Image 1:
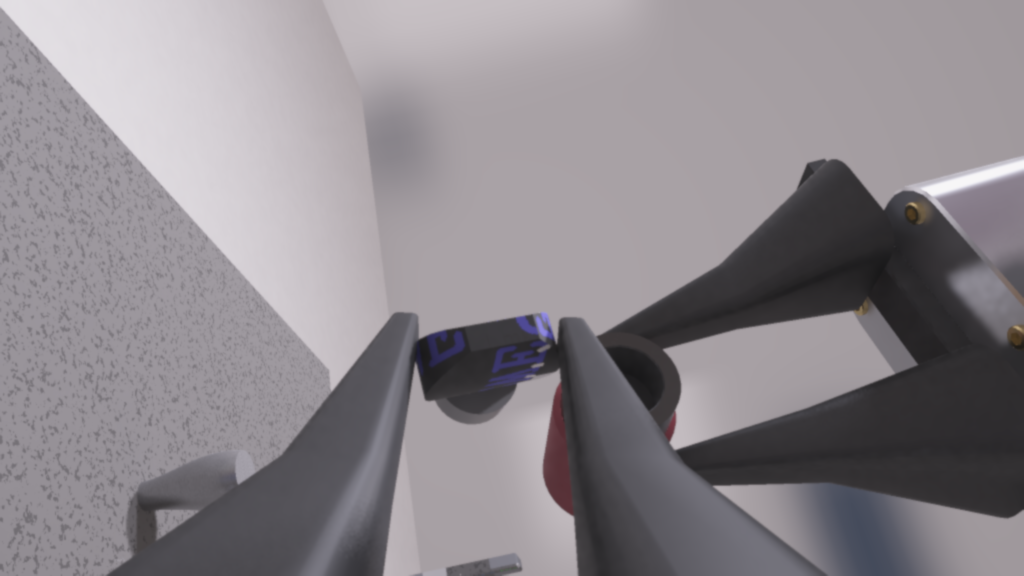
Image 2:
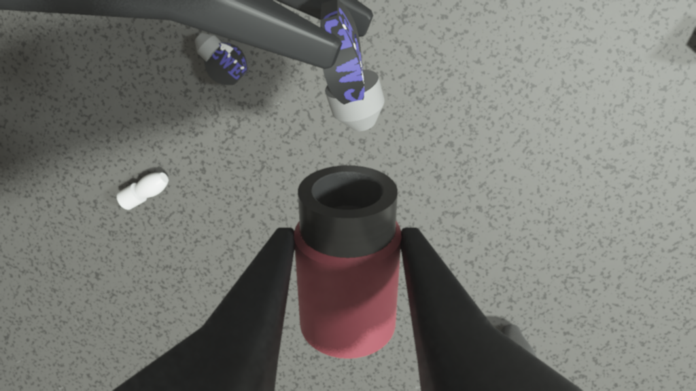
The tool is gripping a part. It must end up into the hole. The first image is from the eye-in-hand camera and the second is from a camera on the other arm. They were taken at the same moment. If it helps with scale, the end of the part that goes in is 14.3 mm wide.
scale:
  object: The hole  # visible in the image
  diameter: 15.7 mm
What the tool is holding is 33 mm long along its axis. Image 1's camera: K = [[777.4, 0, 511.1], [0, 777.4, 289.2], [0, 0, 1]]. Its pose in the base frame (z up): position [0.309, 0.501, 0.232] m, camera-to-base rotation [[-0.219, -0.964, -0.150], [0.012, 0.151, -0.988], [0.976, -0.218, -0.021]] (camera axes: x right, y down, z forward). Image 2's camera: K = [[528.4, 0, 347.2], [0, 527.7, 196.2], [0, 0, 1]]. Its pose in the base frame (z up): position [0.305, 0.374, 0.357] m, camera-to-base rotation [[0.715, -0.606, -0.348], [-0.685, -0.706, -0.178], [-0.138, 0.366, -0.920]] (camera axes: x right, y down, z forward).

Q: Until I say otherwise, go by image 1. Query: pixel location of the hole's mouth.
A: (623,380)
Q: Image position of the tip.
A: (465,394)
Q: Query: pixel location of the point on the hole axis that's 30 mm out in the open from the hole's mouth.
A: (651,285)
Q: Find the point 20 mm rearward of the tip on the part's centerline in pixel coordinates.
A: (486,359)
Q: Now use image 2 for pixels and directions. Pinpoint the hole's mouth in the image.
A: (347,189)
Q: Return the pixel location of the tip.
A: (363,124)
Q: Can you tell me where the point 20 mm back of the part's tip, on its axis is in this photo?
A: (343,57)
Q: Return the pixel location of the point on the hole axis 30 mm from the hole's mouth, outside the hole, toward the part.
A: (347,59)
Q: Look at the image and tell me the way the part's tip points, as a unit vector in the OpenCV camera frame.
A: [0.26, 0.75, 0.61]
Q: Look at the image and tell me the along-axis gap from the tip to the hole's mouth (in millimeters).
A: 2.0 mm
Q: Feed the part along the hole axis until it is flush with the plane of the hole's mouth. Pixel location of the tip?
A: (363,130)
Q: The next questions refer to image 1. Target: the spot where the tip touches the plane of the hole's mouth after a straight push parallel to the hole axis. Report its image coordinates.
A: (465,400)
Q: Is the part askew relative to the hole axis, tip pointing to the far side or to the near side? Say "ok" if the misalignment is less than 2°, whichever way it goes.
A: far side
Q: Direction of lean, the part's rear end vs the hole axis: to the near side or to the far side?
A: near side
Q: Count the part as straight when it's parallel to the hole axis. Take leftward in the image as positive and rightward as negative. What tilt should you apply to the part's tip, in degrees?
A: -13°
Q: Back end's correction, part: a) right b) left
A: b
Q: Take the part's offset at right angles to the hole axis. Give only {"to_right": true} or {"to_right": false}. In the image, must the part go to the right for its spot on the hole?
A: {"to_right": true}
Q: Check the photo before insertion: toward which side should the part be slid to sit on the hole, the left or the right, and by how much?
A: The right, 29.4 mm
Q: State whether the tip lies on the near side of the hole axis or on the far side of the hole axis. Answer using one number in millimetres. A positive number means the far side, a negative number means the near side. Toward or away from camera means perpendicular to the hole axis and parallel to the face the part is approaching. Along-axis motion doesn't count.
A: -9.7
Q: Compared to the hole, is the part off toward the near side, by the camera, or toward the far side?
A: Toward the near side, 9.7 mm.
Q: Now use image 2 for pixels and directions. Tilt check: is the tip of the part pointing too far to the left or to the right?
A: right
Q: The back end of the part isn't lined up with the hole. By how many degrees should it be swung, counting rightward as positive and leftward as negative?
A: +15°
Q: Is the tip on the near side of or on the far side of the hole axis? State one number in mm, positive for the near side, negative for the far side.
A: -30.7
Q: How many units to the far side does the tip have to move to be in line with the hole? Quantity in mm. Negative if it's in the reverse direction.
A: -30.7
